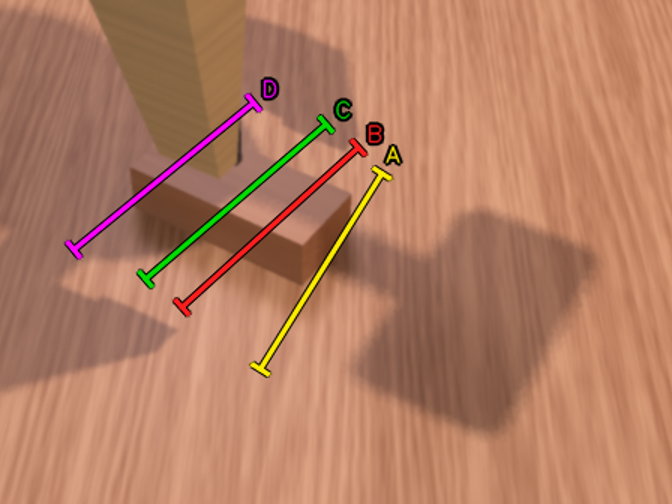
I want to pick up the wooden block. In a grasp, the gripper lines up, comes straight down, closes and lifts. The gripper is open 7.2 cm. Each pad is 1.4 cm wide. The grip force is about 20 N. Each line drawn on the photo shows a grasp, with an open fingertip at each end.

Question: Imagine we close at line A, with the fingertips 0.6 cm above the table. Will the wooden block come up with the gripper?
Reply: No.
